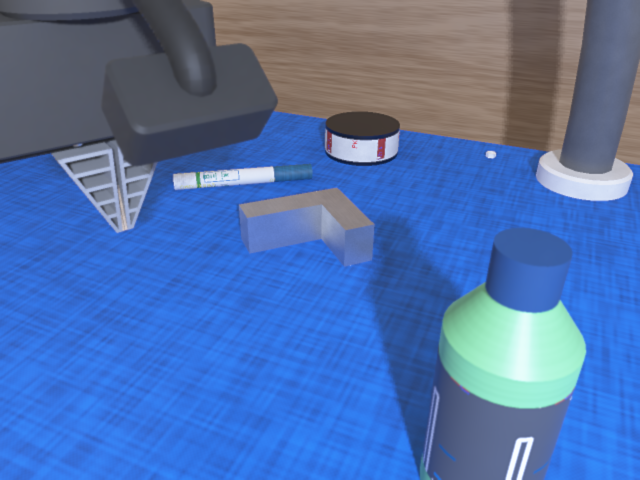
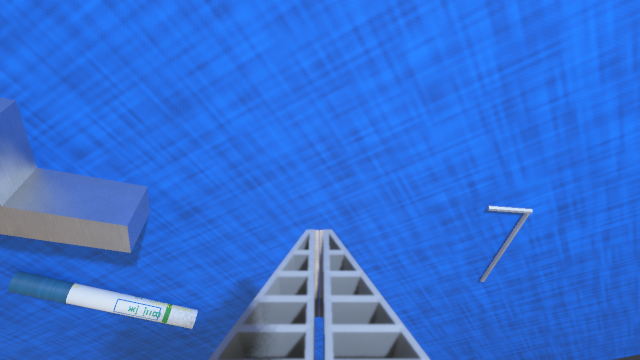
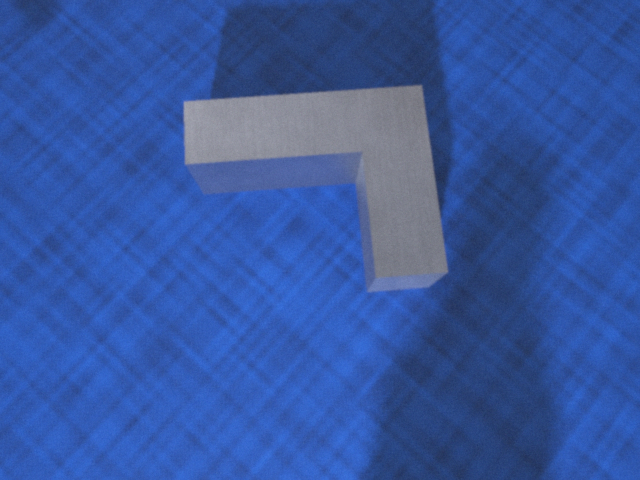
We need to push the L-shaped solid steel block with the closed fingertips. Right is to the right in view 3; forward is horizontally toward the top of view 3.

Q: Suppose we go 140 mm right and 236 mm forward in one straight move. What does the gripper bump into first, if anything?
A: Nothing
